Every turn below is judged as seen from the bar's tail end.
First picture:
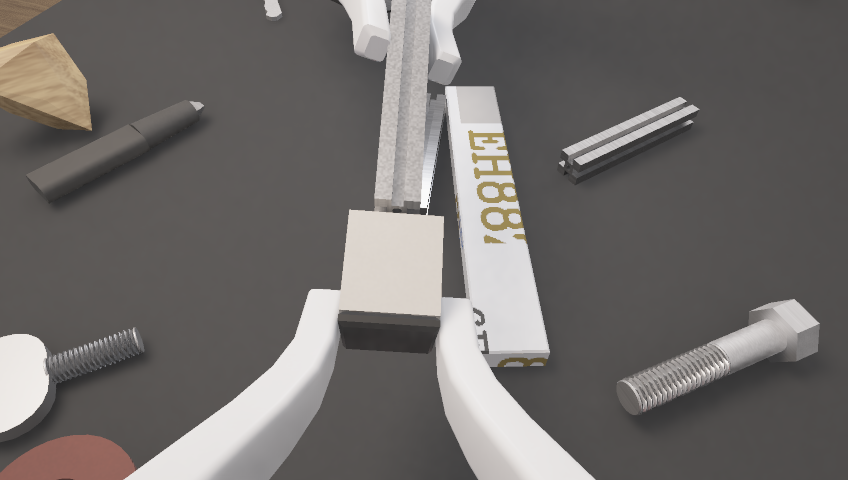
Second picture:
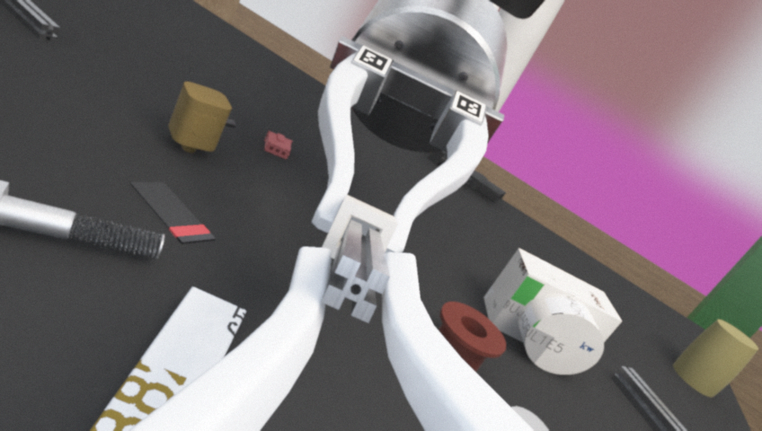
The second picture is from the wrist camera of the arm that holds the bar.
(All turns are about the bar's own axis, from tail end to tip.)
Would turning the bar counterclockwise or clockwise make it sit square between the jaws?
Counterclockwise
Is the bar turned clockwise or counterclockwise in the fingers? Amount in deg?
Clockwise, 21 degrees
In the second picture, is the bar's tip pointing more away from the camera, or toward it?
Away
